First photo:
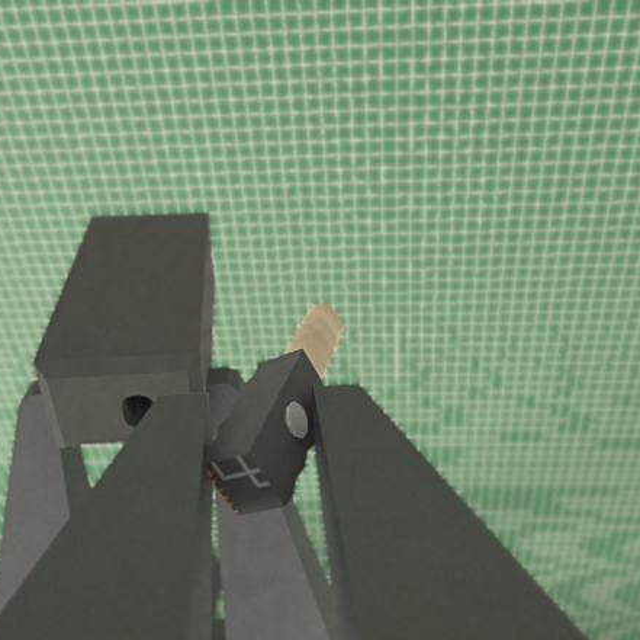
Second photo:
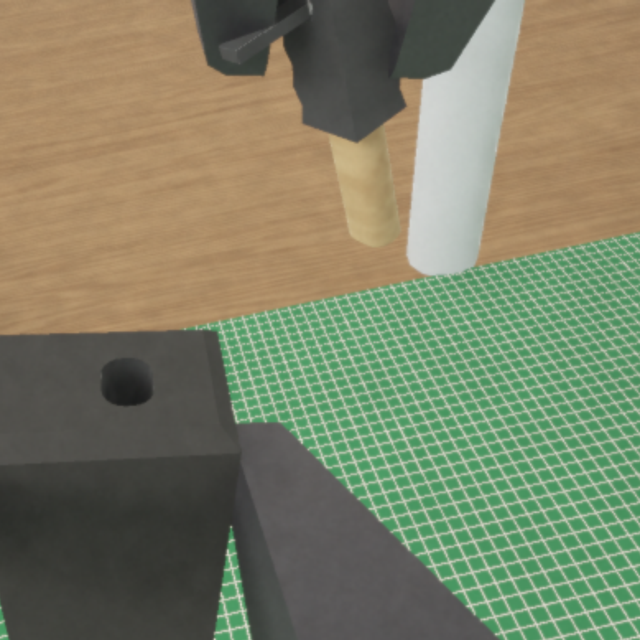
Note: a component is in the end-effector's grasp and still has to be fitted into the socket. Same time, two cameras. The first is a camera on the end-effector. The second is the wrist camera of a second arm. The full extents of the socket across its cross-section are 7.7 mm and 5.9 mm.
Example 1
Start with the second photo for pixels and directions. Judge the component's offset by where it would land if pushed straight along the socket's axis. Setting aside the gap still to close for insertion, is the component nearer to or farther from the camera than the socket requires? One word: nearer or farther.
farther
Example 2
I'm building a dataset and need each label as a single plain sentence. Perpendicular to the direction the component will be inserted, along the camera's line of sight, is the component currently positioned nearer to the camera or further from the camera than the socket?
It is positioned further from the camera.
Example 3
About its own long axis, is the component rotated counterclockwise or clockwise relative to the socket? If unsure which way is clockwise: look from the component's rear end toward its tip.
Counterclockwise
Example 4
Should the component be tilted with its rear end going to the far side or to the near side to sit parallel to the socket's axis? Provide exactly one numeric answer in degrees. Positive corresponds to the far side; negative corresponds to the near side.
+5
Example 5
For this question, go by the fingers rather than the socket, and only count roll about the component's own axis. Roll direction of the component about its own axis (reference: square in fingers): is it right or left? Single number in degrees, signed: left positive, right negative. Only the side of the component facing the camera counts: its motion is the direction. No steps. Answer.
-29
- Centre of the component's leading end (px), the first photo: (326, 320)
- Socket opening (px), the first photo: (139, 411)
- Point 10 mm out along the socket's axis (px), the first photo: (132, 449)
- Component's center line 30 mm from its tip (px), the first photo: (266, 439)
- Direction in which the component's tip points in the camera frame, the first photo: [0.25, -0.55, 0.80]
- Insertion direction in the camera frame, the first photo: [-0.13, -0.57, 0.81]
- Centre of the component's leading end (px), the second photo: (375, 232)
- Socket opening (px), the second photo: (127, 381)
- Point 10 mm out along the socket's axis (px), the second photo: (126, 311)
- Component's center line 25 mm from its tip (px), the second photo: (340, 50)
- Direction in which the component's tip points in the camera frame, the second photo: [0.30, 0.65, 0.70]
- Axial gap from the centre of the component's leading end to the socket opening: 0.0052 m
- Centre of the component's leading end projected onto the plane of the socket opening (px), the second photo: (366, 265)
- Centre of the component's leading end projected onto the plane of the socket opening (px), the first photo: (322, 304)
